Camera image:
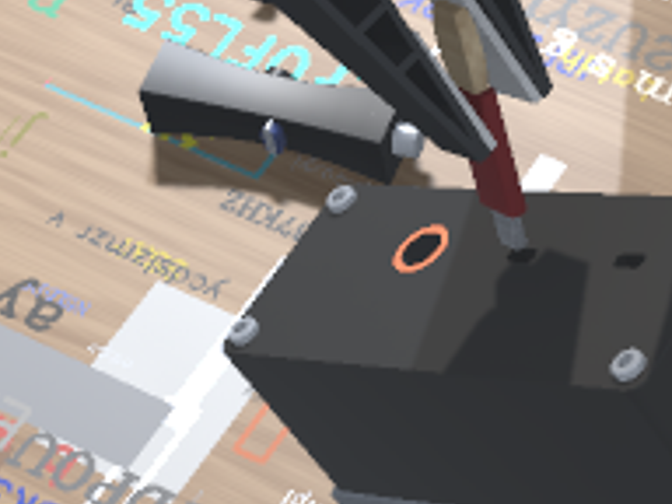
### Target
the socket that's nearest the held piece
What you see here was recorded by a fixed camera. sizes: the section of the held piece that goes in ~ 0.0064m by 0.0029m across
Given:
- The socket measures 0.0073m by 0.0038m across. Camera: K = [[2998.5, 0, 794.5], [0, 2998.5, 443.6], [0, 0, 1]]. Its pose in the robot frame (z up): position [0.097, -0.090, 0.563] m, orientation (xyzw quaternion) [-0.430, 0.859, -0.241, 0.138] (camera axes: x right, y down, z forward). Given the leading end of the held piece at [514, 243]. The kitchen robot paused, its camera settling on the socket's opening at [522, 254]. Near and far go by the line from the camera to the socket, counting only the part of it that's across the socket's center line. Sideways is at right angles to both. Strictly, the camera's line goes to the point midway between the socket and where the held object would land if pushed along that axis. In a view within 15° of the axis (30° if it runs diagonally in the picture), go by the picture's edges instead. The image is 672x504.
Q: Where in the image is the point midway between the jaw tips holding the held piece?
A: [497, 119]
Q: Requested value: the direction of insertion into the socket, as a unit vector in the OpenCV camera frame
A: [0.45, 0.65, 0.62]
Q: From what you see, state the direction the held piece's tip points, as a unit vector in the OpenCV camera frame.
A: [0.18, 0.81, 0.56]
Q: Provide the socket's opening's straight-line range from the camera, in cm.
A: 58.5 cm
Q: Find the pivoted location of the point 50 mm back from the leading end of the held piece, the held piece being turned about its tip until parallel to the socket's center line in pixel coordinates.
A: [375, 54]
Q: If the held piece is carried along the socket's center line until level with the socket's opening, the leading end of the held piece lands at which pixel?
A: [523, 256]
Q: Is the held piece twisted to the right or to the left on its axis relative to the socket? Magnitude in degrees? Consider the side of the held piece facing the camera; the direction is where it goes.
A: Can't tell exactly from this view: somewhere between 55.0 deg left and 8.0 deg left. A closer look or another angle would help.
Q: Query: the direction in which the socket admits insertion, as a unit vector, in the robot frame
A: [-0.43, -0.21, -0.88]
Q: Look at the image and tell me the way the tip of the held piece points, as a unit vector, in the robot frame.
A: [-0.40, 0.11, -0.91]
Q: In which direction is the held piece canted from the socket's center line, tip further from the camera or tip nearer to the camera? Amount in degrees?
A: Nearer, 1.2 deg
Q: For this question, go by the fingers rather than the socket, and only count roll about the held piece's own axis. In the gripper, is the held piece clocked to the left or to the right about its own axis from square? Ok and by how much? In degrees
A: Unclear from this view: probably between 36.0 deg left and 10.0 deg right. A closer look or another angle would help.
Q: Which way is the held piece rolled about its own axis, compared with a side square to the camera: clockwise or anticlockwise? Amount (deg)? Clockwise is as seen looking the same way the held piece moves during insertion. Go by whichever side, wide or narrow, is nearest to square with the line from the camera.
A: Hard to tell from this view: probably between 5.0 deg anticlockwise and 51.0 deg anticlockwise. A closer look or another angle would help.
